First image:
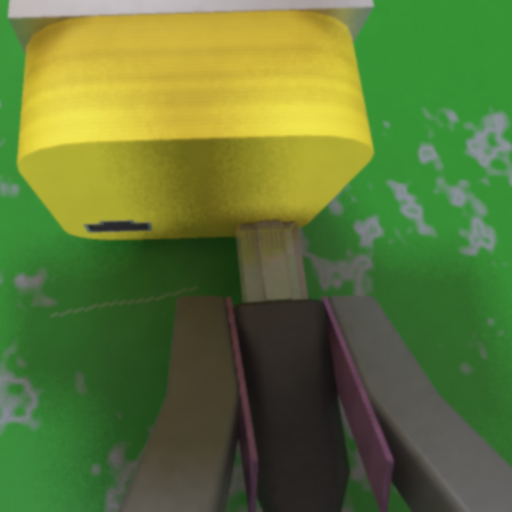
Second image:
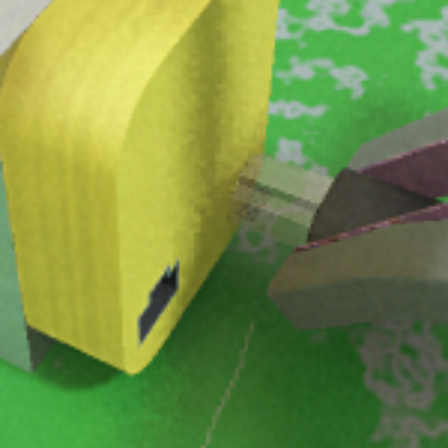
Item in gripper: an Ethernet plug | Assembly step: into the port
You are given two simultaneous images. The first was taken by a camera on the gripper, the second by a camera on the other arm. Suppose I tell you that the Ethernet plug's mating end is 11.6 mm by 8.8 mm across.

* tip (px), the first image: [265, 226]
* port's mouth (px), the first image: [118, 227]
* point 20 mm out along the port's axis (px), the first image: [118, 335]
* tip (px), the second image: [243, 186]
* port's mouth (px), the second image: [158, 303]
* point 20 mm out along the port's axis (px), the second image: [273, 355]
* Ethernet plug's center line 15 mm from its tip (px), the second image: [323, 216]
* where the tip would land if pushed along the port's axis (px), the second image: [241, 185]
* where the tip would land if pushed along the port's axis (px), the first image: [265, 224]
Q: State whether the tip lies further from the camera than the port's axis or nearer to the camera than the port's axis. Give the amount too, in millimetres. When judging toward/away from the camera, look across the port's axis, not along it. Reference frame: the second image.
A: further, 18.8 mm
